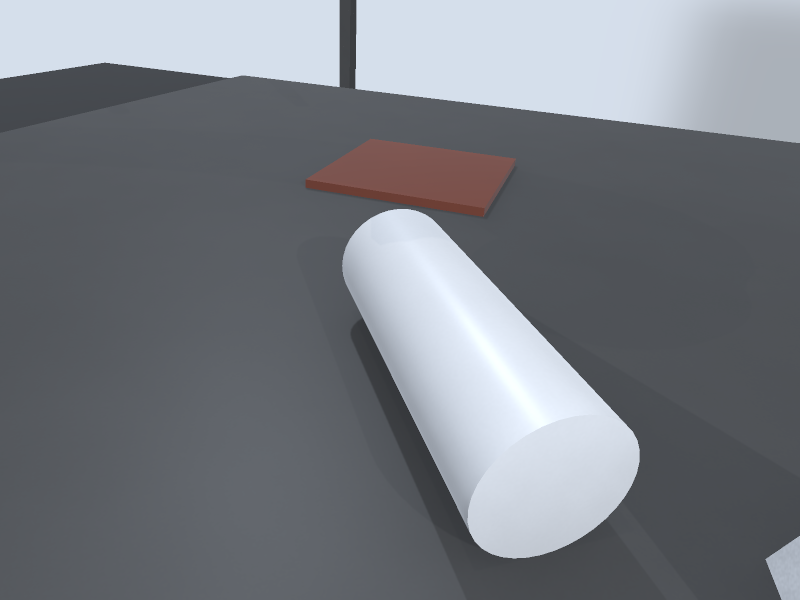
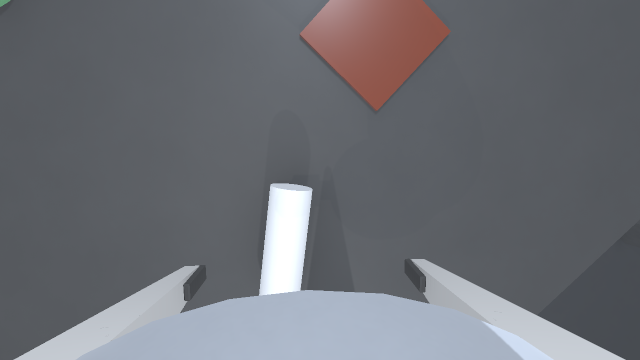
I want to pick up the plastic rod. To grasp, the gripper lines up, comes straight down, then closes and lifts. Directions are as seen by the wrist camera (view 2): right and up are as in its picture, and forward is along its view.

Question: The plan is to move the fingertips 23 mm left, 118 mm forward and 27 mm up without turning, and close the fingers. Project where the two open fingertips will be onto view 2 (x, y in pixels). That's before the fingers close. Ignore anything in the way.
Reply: [235, 192] and [335, 191]

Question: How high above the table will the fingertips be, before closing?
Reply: 16 mm

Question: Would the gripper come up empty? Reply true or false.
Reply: false

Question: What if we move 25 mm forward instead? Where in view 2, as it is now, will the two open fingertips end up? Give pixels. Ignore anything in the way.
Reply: [226, 255] and [389, 250]

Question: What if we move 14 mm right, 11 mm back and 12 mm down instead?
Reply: [232, 314] and [448, 305]

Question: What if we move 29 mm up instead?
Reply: [206, 201] and [404, 198]

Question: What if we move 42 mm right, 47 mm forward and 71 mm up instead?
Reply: [312, 122] and [453, 121]

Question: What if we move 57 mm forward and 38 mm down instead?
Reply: [243, 303] and [377, 298]

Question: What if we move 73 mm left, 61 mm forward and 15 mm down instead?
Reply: [127, 264] and [261, 260]

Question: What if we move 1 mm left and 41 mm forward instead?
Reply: [234, 247] and [381, 243]

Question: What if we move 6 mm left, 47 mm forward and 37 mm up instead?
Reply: [227, 181] and [369, 179]
